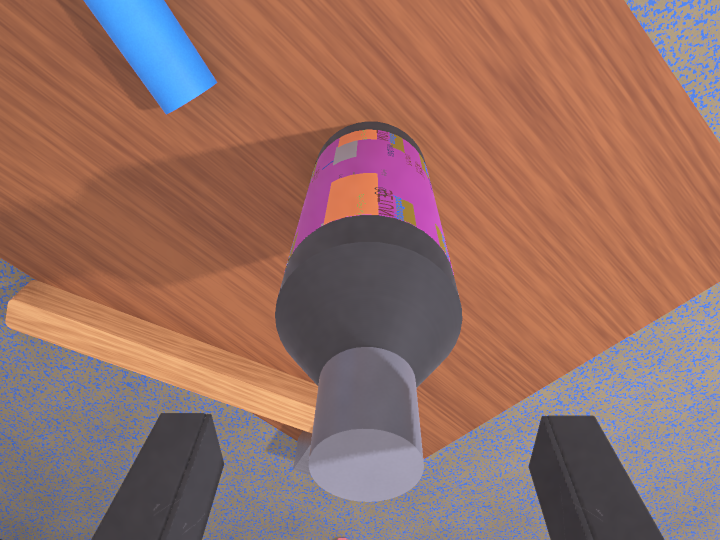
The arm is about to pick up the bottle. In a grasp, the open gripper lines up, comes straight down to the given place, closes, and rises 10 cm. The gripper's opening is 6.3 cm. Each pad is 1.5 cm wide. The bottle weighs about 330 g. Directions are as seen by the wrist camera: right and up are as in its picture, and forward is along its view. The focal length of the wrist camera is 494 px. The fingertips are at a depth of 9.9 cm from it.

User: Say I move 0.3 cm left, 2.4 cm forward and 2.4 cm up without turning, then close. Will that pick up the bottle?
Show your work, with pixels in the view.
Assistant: Open fingertips: (234, 310) and (488, 310)
Their height above the table: 16.3 cm
Way in: clear.
Between the pads: nothing. They close 0.9 cm to the side of it.
Answer: No.

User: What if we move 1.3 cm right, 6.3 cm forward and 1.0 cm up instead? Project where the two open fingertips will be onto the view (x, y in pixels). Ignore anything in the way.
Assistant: (311, 343) and (504, 344)

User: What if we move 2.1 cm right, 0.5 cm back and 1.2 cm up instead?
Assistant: (319, 386) and (654, 388)
